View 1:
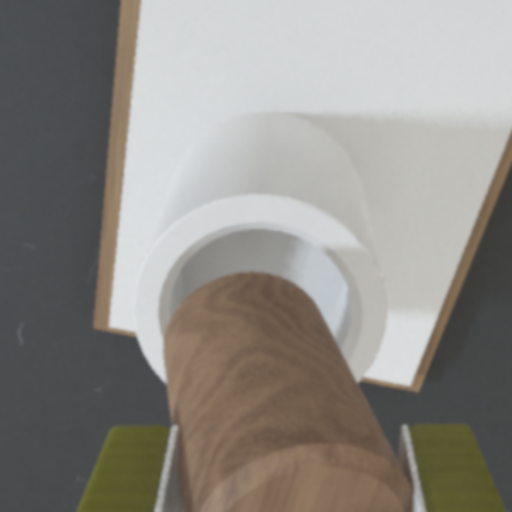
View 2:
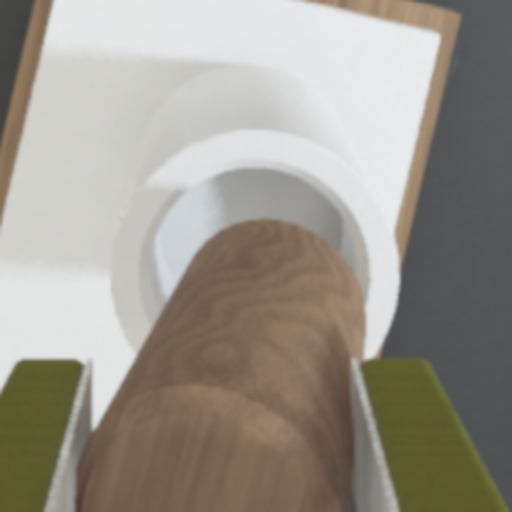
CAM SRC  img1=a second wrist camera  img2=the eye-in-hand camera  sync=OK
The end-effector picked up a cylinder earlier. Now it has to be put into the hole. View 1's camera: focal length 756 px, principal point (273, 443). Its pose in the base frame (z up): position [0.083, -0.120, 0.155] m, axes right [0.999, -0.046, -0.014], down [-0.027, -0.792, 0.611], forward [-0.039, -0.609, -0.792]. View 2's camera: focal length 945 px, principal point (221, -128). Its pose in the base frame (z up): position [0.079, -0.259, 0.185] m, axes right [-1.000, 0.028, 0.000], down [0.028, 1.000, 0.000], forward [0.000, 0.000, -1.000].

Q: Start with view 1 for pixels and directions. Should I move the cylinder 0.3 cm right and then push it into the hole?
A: No. Swing the cylinder's rear end 11° left, pivoting on its tip. Then make that move, and slide it straight in.
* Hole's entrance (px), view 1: (260, 321)
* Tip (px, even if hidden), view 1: (244, 343)
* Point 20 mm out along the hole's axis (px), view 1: (257, 377)
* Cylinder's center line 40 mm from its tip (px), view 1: (288, 483)
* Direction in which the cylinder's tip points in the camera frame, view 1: [-0.18, -0.59, 0.78]
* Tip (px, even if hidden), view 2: (272, 308)
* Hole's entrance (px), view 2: (254, 275)
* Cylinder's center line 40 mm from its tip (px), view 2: (223, 464)
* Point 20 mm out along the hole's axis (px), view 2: (259, 332)
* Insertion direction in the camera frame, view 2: [0.00, 0.00, 1.00]
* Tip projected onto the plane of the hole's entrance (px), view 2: (269, 280)
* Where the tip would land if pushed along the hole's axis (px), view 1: (246, 317)
